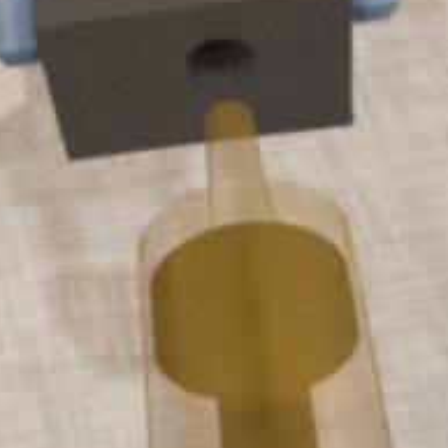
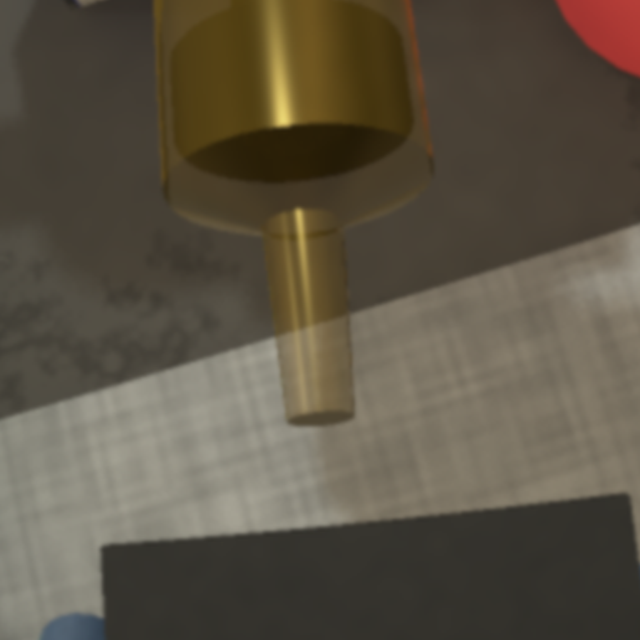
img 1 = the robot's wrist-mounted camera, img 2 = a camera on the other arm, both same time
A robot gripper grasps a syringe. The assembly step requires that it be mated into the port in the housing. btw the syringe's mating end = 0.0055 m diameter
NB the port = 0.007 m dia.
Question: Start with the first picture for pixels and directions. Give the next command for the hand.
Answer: It's lined up and straight, so slide it straight in.
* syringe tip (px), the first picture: (228, 118)
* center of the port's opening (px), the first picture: (220, 64)
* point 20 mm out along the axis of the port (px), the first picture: (239, 215)
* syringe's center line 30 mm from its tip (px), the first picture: (262, 385)
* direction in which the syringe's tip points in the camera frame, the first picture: [-0.10, -0.85, 0.51]
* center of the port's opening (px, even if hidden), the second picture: (333, 542)
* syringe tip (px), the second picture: (320, 419)
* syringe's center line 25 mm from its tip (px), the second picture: (288, 72)
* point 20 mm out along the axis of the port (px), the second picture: (306, 243)
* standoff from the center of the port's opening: 7.9 mm
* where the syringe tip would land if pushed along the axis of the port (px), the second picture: (332, 542)
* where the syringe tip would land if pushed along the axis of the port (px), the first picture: (221, 63)
